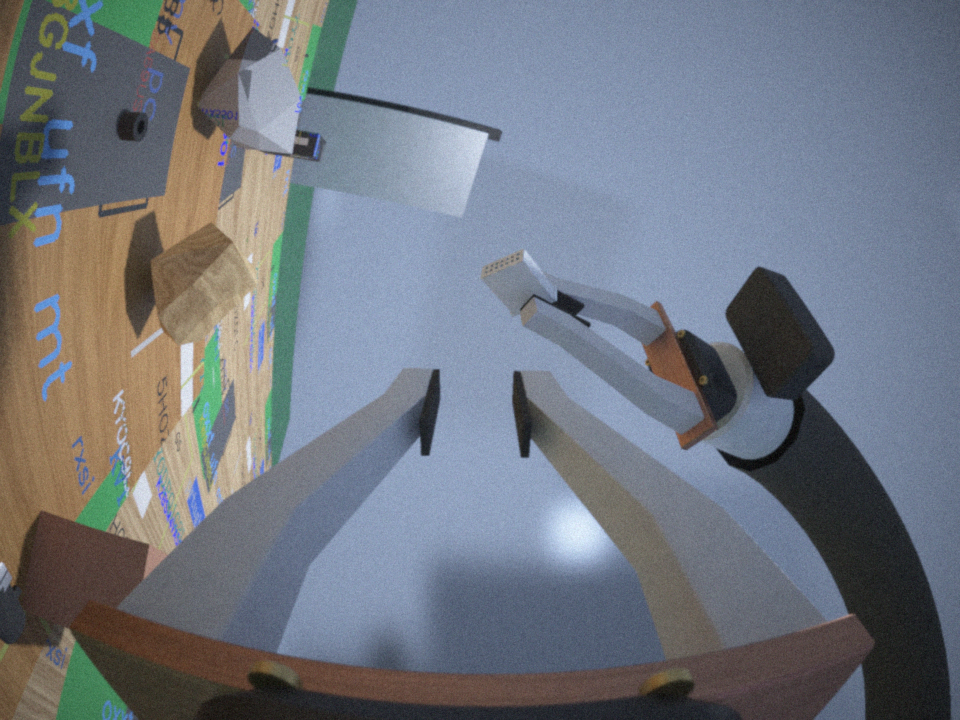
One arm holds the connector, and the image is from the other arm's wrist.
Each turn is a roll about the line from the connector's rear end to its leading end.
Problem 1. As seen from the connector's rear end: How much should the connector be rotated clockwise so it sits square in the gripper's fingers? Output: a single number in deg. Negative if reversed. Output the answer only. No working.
12.7
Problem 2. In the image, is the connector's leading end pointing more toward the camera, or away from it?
toward
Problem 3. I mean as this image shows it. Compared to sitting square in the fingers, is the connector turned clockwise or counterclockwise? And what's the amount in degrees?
12.7° clockwise
